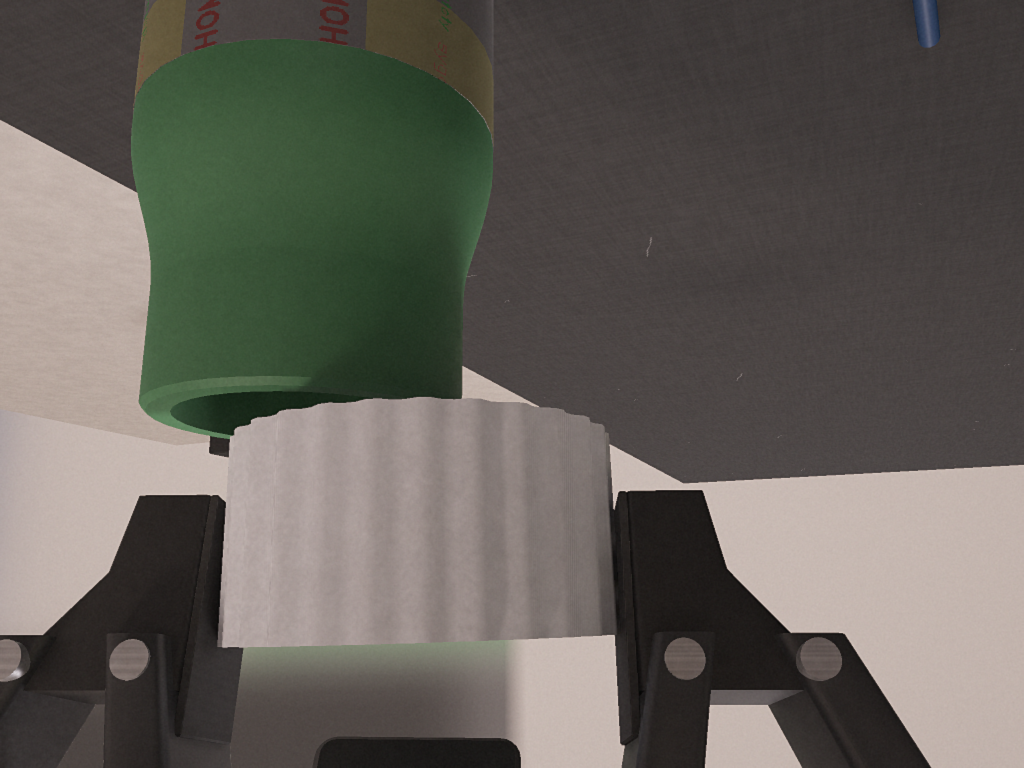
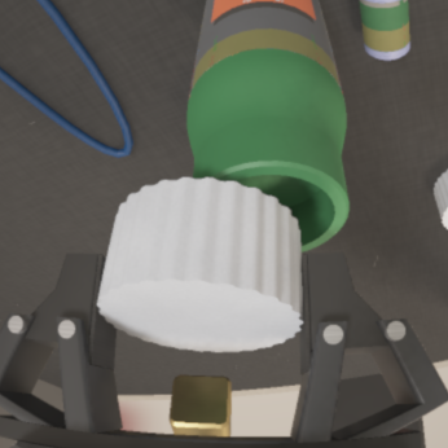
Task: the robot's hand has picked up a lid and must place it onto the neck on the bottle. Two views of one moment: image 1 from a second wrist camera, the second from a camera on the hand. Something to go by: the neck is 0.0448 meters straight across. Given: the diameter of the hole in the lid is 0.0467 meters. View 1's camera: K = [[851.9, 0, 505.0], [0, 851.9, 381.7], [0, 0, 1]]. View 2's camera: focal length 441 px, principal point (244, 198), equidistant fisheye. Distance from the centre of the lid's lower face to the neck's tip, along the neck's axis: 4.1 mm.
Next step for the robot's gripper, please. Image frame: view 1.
Tilt the lid's back end 2.2° away from the camera, pivoting on its leading end. Move the lid 16.5 mm left and 5.7 mm away from the camera. Then guide it straight on.
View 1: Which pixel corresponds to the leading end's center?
(423, 444)
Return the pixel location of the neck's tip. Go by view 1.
(306, 420)
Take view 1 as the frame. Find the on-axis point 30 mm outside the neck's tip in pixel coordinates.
(294, 637)
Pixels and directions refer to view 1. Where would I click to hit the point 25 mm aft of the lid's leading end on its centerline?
(424, 631)
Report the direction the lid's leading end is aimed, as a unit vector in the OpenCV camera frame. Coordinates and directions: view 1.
[-0.03, -0.96, 0.27]
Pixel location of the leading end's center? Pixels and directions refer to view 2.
(207, 235)
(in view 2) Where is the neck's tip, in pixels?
(269, 217)
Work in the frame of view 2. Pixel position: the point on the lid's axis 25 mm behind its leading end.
(199, 319)
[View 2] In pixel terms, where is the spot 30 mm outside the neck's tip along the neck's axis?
(271, 318)
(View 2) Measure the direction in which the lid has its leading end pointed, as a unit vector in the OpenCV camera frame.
[0.04, -0.81, 0.59]
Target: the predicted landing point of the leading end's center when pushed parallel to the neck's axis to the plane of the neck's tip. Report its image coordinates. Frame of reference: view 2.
(208, 223)
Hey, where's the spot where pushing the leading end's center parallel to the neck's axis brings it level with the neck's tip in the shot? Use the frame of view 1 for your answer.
(424, 416)
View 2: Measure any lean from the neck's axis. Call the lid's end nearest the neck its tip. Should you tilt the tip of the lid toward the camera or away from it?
away
